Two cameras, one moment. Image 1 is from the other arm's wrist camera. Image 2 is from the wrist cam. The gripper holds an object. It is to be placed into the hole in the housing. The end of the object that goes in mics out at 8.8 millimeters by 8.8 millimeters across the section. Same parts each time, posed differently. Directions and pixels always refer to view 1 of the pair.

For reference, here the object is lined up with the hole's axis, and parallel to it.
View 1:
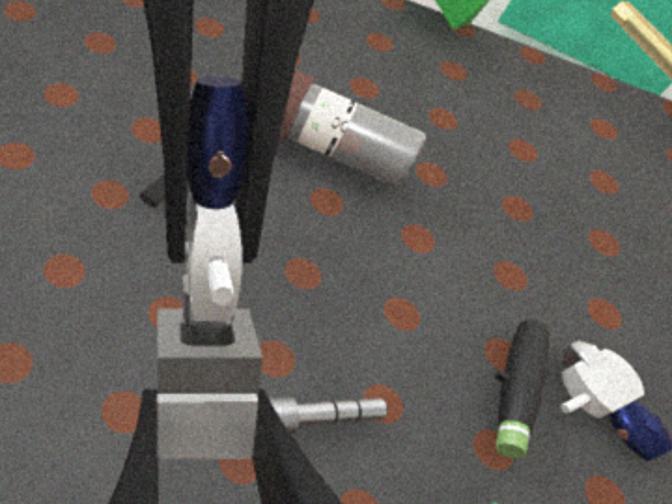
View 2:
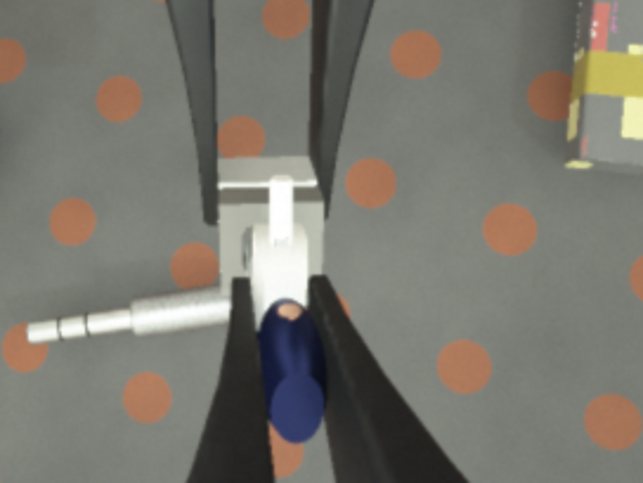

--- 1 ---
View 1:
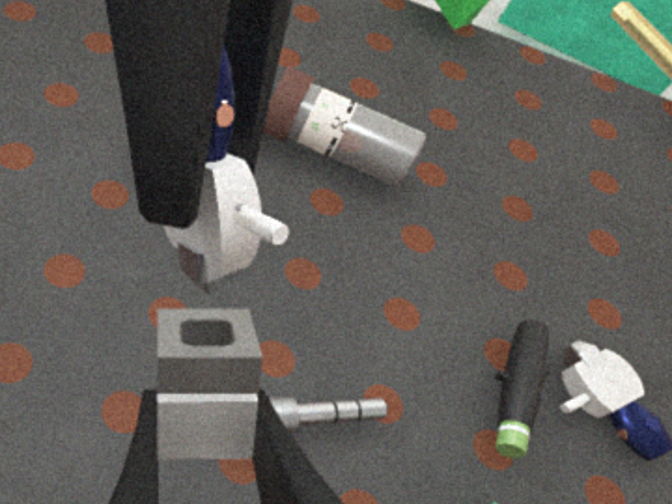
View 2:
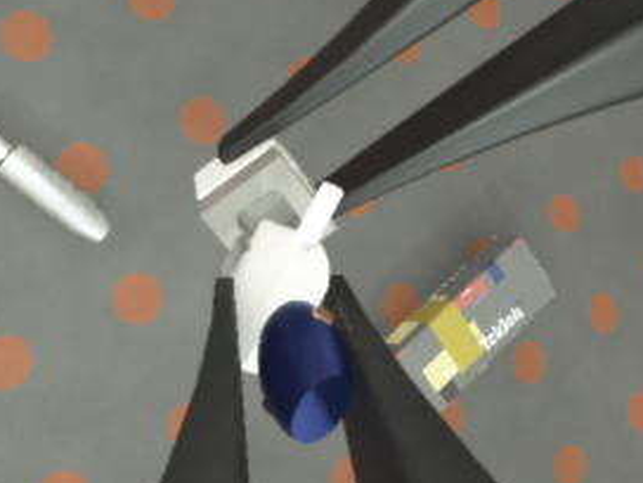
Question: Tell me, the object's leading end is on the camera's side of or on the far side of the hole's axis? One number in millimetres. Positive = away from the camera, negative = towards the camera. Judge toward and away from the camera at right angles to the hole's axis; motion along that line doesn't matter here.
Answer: 5.3
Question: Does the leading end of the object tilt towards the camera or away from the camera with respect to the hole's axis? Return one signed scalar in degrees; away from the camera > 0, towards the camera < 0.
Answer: 4
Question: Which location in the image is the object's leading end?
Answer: (211,286)
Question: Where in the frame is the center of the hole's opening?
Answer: (206,331)
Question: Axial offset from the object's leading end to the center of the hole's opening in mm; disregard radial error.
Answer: 6.6 mm

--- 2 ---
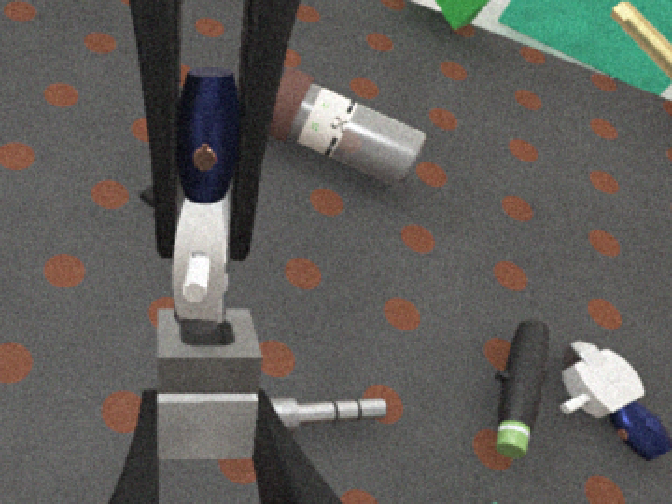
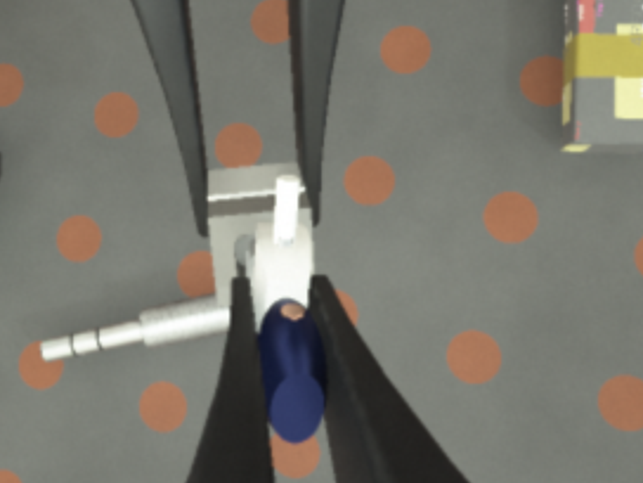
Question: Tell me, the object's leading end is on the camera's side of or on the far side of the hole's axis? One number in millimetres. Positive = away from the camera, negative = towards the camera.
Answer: -2.4
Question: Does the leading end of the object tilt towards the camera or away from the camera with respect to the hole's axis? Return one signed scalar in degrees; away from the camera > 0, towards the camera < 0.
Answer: 0
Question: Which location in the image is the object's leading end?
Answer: (199,329)
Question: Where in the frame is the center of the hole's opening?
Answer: (206,331)
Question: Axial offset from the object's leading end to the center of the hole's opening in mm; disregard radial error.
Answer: 1.7 mm
